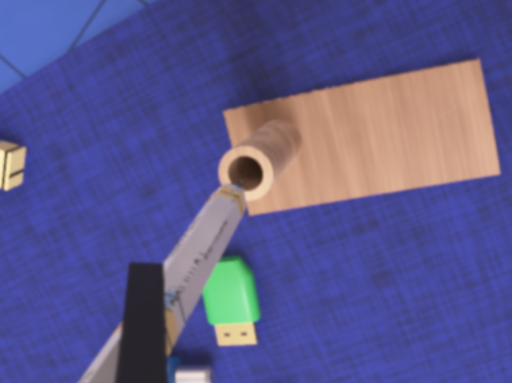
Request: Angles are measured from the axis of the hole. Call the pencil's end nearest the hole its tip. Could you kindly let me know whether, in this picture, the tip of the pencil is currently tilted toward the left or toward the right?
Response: The tip is tilted toward the left.
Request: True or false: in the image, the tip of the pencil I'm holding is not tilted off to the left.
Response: False
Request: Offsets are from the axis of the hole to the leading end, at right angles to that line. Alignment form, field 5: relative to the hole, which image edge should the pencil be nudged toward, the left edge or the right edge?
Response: Left edge
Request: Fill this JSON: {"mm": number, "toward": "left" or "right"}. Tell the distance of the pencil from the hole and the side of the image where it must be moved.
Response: {"mm": 1, "toward": "left"}
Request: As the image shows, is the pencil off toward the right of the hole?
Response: Yes
